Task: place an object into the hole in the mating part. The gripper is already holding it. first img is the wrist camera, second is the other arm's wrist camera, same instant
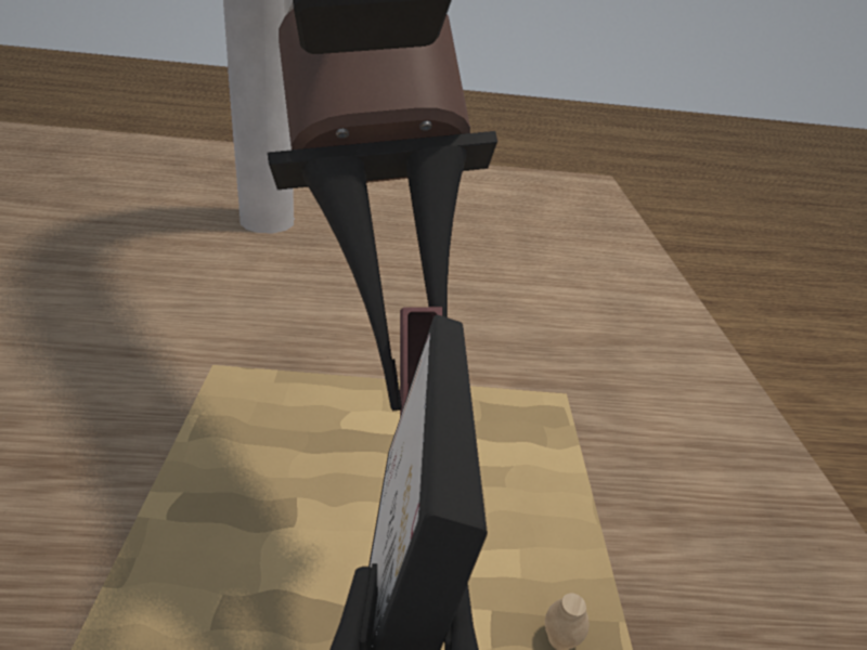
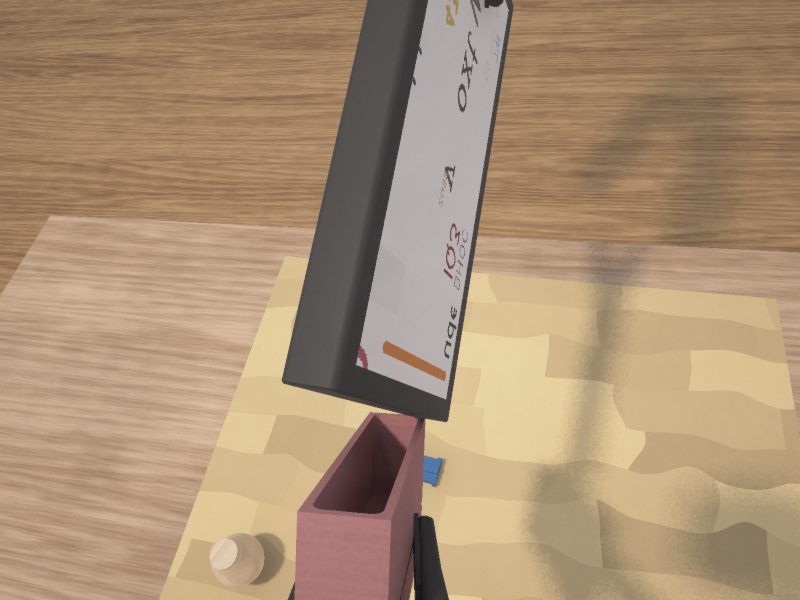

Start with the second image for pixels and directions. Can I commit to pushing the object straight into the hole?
Not yet. Tilt the object's back end 8.5° left and 15.9° to the near side, pivoting on its tip. Roll it 17.5° counterclockwise, as seen from its back end. Then guide it straight in.

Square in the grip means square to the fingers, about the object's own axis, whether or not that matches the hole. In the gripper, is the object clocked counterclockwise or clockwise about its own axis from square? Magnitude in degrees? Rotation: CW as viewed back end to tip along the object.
Clockwise, 17.5°
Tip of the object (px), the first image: (424, 391)
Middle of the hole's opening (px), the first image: (423, 389)
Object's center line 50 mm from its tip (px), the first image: (419, 462)
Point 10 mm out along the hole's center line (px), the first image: (425, 392)
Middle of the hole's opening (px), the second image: (377, 451)
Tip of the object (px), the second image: (380, 406)
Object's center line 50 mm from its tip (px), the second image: (423, 176)
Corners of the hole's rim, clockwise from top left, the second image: (374, 413), (419, 417), (382, 515), (309, 508)
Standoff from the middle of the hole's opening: 9 mm
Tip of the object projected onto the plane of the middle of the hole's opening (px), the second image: (378, 451)
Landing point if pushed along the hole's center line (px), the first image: (422, 389)

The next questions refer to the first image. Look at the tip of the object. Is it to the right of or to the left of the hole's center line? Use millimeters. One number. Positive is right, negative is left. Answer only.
0
